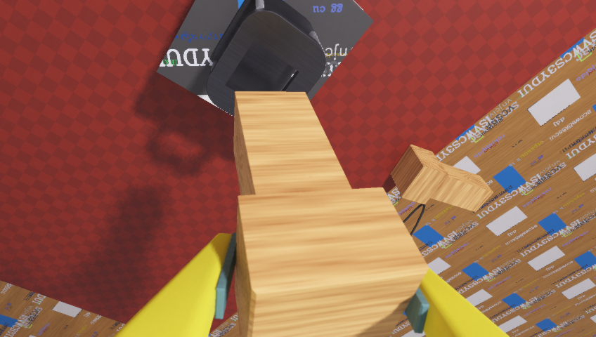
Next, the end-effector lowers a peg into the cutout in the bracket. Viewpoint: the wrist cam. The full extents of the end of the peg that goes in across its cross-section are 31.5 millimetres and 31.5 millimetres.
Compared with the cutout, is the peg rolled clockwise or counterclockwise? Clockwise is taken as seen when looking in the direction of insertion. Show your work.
Across its tip, its midline runs from (235, 121) to (298, 120)
Matched to the cutout, that would run from (240, 107) to (292, 133)
So it's rolled about 30° counterclockwise
Answer: counterclockwise
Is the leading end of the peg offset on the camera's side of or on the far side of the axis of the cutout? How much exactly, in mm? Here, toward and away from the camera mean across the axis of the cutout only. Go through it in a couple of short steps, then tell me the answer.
Tip at (267, 121), cutout at (261, 78)
Gap along the axis ≈ 59.2 mm
Pushed straight in, it lands at (264, 73)
Its miss has a component of 4.5 px towards the camera
Scale that way ≈ 1.61 px/mm
Offset = 4.5 / 1.61 = 2.8 mm
Answer: 2.8 mm to the camera's side
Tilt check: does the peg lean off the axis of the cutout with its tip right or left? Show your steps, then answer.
Tip at (267, 121)
50 mm back along its center line: (289, 193)
If it were straight, that would be at (272, 186)
The difference has a component of 16.9 px right
At about 2.71 px/mm, that's 16.9 / 2.71 = 6.2 mm
Its tail end leans asin(6.2 / 50) = 7° that way, so its tip points left
Answer: left
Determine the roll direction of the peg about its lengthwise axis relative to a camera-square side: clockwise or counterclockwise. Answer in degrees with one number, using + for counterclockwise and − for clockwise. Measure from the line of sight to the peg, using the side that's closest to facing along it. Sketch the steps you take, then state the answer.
Across its tip, its midline runs from (235, 121) to (298, 120)
Square to the camera, that would run from (237, 130) to (298, 112)
So it's rolled about 19° clockwise
Answer: -19
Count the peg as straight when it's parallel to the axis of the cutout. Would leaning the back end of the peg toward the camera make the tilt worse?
No
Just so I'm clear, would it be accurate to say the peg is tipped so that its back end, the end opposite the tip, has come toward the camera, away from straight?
No
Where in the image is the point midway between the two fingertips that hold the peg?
(312, 250)
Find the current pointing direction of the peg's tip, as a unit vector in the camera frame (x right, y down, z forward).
[-0.21, -0.65, 0.73]
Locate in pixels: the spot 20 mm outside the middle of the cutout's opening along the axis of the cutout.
(262, 92)
